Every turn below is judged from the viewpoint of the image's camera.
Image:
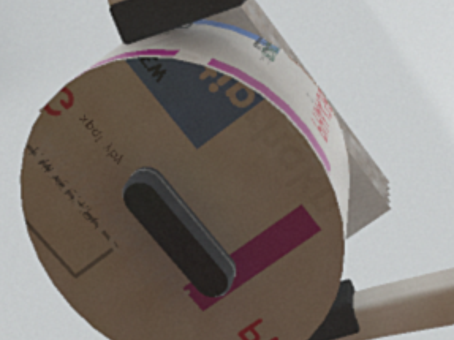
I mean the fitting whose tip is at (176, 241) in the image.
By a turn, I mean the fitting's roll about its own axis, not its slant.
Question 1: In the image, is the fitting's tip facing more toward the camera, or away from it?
toward
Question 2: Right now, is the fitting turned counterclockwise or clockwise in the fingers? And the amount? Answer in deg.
18 deg counterclockwise
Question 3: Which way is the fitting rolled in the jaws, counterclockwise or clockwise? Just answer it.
counterclockwise
